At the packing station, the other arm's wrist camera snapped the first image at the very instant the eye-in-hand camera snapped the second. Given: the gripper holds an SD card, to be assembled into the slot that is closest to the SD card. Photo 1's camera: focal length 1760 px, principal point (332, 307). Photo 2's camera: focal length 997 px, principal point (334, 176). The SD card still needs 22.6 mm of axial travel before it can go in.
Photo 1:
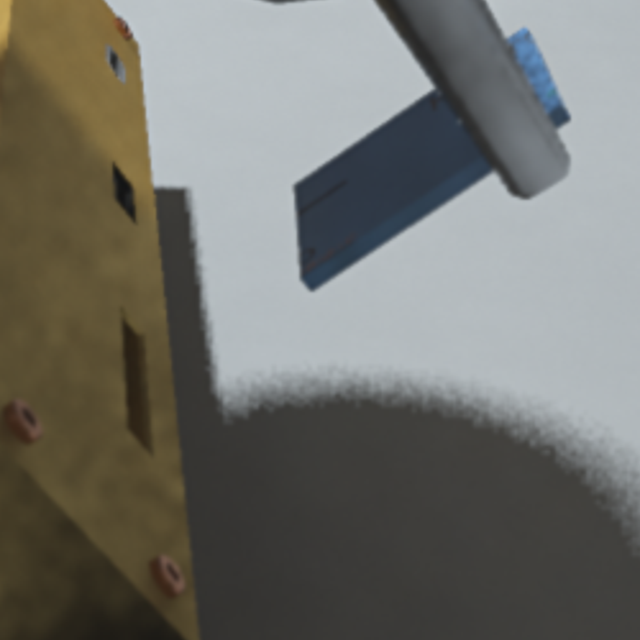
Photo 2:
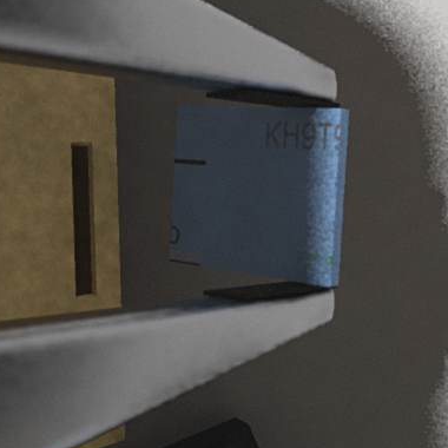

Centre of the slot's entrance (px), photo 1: (136, 377)
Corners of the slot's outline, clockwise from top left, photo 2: (73, 145), (89, 145), (94, 294), (78, 296)
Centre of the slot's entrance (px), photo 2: (84, 220)
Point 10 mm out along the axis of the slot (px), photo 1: (212, 328)

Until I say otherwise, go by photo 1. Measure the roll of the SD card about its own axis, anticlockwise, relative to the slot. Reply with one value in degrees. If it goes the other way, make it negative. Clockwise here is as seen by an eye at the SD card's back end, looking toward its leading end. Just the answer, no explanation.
-3.4

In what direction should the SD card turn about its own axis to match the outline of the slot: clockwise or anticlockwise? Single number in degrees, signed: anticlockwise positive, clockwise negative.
3.4
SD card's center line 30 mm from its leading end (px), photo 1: (531, 80)
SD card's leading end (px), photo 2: (177, 183)
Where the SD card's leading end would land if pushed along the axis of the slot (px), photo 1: (132, 346)
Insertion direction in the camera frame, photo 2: [-0.81, 0.00, 0.59]

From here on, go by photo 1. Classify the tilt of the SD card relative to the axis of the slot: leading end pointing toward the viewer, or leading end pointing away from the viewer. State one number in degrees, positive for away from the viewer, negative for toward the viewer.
4.0

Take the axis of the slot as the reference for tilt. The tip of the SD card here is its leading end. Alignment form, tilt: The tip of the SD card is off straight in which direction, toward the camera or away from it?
The tip is off straight by 4.0° away from the camera.
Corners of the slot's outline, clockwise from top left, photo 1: (123, 310), (141, 332), (150, 452), (130, 429)
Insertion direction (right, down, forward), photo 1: [-0.83, 0.53, 0.17]
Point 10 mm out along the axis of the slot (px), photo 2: (124, 222)
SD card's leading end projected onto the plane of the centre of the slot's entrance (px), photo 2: (81, 182)
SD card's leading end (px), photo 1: (301, 236)

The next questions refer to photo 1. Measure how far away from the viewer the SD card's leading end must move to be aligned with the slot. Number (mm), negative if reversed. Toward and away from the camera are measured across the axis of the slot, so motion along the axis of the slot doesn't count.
-5.6

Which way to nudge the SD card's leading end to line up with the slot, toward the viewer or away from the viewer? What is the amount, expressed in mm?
Toward, 5.6 mm
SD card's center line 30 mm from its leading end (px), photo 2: (328, 197)
